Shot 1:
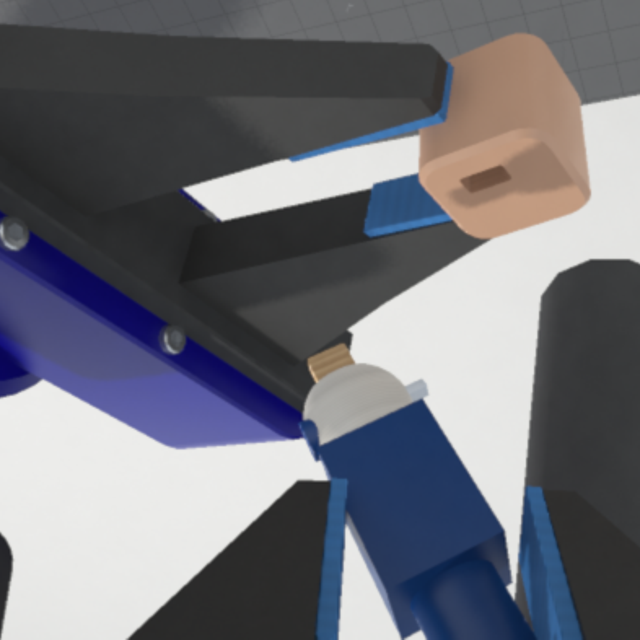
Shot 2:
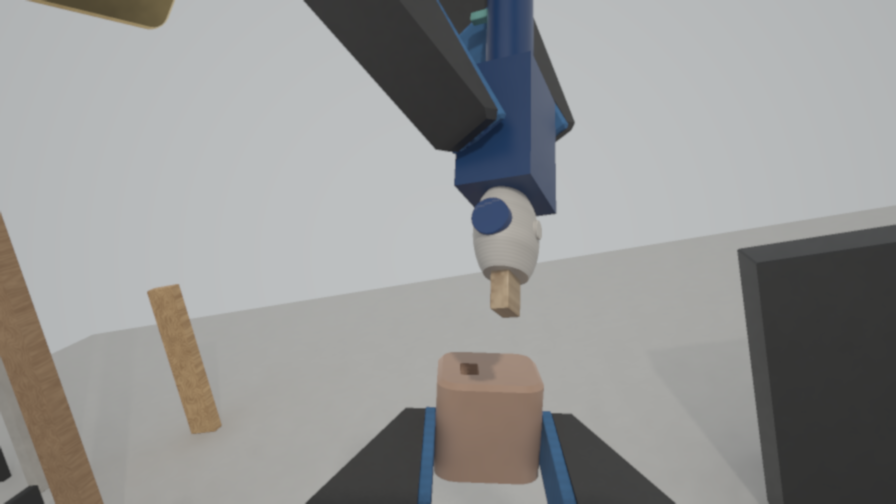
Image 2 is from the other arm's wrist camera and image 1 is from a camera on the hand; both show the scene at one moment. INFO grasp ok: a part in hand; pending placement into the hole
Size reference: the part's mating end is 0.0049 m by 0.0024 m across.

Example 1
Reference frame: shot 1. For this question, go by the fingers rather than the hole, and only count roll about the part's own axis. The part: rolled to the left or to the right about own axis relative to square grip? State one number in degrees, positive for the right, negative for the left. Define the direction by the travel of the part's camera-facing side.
-13

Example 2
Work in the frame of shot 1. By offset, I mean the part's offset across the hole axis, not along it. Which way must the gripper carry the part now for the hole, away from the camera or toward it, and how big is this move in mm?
Toward the camera, 15 mm.

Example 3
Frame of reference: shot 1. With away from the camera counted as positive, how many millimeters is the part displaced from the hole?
15 mm

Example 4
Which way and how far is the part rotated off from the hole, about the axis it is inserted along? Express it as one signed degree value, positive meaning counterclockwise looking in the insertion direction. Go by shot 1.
-25°

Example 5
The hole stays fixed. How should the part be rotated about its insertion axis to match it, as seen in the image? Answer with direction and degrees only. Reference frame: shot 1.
counterclockwise 25 degrees

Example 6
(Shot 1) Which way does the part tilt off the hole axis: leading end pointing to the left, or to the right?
Left

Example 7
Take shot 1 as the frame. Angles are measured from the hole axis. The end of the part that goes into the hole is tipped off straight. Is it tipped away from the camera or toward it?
away

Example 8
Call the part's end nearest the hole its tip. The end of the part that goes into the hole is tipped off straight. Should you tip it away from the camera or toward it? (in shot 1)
toward

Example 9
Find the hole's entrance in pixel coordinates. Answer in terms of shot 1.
(485, 179)

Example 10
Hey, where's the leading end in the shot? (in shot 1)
(327, 356)

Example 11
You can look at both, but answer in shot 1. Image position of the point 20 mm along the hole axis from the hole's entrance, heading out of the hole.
(491, 327)

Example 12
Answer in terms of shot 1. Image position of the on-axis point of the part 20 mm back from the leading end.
(395, 482)

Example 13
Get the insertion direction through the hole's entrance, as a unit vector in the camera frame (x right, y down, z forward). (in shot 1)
[0.03, -0.81, 0.59]

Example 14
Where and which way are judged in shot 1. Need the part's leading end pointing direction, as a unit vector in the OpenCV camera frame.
[-0.40, -0.57, 0.72]

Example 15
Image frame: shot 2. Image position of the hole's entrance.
(469, 368)

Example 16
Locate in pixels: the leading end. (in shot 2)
(505, 312)

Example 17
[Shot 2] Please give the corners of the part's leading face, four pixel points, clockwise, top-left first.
(489, 308), (508, 307), (520, 317), (502, 318)

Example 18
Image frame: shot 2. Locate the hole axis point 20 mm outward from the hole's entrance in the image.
(474, 249)

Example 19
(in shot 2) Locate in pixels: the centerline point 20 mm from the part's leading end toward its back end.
(507, 168)

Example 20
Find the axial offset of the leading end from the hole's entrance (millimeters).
16 mm

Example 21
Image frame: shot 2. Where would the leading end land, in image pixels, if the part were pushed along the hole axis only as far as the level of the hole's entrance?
(499, 433)

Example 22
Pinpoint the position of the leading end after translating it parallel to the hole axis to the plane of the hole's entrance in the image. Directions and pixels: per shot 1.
(335, 249)

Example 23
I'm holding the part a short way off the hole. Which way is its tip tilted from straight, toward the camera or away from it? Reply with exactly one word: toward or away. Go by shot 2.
toward

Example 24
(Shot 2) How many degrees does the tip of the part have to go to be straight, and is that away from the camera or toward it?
29°, away from the camera

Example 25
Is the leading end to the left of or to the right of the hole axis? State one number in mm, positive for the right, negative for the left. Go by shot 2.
5

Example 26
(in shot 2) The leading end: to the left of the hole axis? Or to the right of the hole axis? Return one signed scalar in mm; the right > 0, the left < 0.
5
